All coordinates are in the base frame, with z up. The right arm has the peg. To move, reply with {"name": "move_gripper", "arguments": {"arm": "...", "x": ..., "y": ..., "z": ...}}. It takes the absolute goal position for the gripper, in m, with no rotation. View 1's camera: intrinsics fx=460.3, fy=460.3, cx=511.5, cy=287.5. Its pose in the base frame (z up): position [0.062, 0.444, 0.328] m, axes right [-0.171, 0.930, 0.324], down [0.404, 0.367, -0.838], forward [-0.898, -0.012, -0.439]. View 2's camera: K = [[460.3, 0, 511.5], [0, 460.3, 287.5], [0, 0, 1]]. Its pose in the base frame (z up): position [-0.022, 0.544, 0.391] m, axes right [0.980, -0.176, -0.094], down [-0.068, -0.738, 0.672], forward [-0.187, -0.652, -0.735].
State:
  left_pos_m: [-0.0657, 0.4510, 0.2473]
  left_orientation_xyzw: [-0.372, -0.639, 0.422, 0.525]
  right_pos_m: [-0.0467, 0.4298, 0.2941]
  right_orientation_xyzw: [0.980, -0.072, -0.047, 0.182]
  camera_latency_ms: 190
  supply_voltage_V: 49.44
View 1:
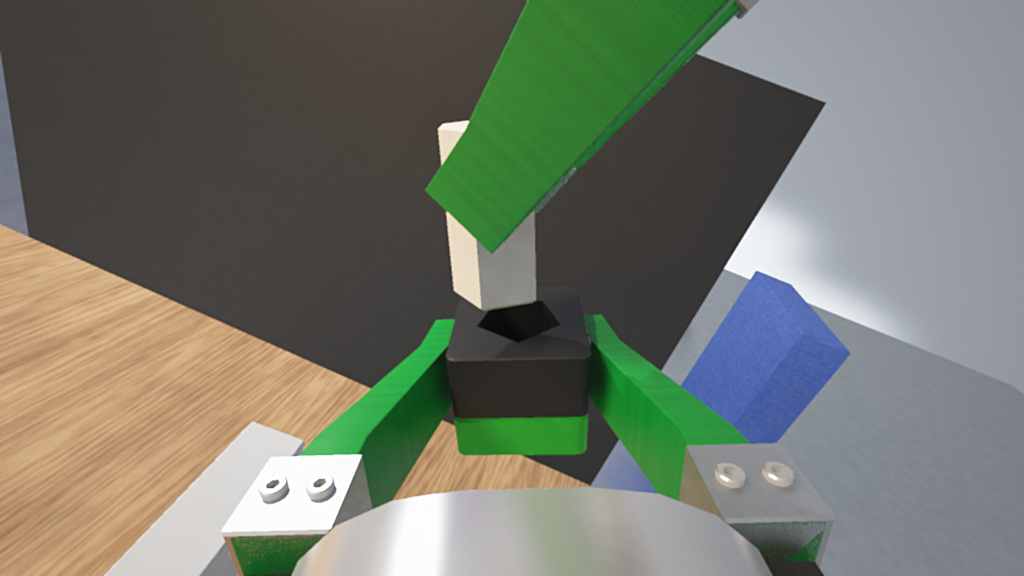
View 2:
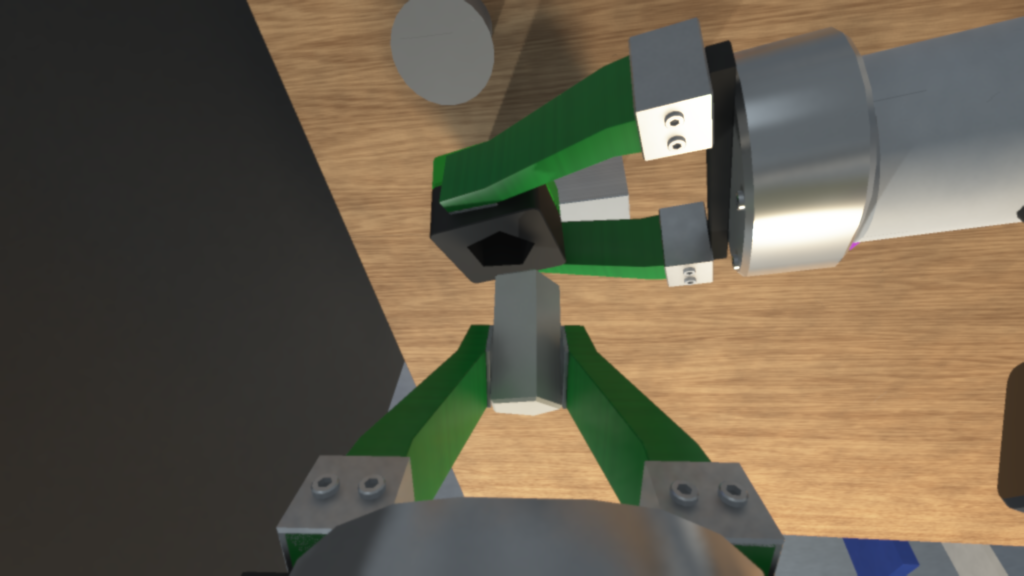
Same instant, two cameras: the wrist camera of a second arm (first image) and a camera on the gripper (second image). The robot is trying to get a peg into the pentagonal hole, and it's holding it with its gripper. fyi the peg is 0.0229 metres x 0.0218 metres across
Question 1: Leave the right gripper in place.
{"name": "move_gripper", "arguments": {"arm": "right", "x": -0.0467, "y": 0.4298, "z": 0.2941}}

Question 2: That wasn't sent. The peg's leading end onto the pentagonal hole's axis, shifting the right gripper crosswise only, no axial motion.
{"name": "move_gripper", "arguments": {"arm": "right", "x": -0.0537, "y": 0.4332, "z": 0.2959}}
